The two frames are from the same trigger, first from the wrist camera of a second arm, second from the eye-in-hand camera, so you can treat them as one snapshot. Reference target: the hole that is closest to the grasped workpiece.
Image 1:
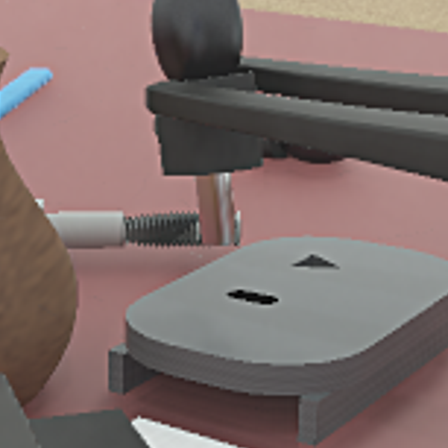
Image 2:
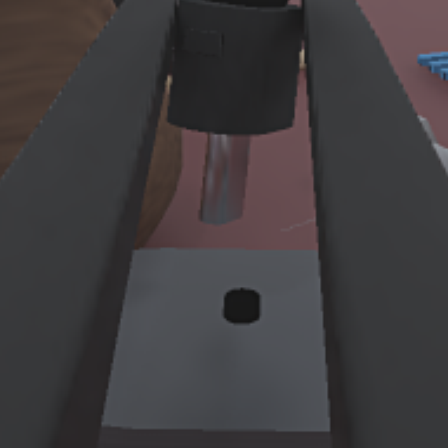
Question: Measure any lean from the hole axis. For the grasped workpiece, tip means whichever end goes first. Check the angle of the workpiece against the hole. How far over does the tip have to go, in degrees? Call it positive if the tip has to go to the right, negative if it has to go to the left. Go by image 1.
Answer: -7.7°

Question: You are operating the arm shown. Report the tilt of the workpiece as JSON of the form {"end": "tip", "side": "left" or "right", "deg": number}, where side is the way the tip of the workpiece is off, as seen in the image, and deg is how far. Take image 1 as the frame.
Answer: {"end": "tip", "side": "right", "deg": 7.7}

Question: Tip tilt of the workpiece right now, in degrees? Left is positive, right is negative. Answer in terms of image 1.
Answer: -7.7°

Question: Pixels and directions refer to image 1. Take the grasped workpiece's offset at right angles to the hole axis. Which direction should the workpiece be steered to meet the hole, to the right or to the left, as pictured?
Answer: It should be steered to the right.

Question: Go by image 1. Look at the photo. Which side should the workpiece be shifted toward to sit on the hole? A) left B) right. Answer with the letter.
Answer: B

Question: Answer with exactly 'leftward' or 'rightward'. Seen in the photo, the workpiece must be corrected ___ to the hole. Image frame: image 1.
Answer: rightward

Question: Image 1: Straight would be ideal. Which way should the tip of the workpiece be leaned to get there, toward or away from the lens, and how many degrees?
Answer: Away from the lens, 10.1°

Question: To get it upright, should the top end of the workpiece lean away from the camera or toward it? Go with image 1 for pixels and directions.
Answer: toward
